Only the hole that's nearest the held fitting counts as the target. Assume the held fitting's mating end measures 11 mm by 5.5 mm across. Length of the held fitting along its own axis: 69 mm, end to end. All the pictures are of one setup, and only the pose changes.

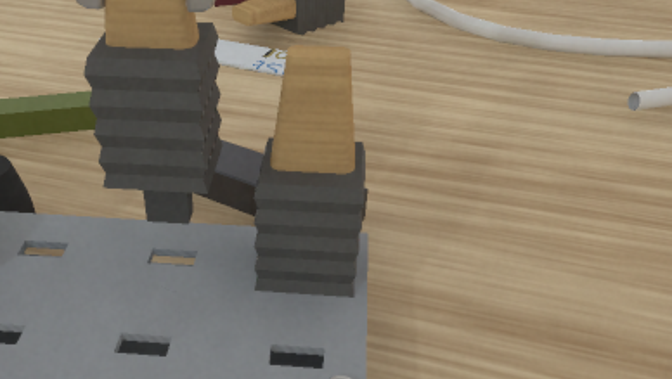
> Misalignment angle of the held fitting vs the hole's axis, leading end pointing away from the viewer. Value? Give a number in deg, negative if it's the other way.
0

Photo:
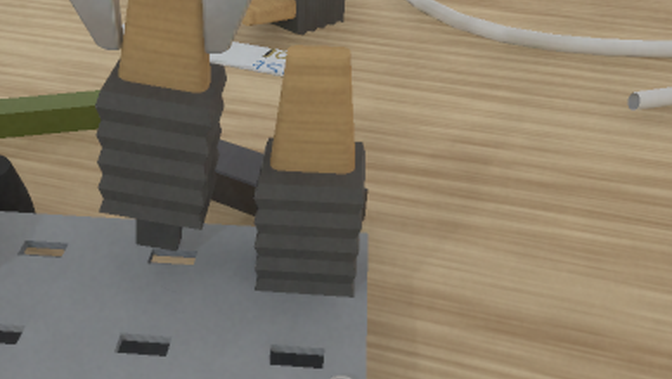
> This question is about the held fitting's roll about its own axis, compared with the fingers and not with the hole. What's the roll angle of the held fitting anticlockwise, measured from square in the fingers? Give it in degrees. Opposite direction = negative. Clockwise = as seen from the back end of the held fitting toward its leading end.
0
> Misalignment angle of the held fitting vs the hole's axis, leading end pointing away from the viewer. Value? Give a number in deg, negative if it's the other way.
3
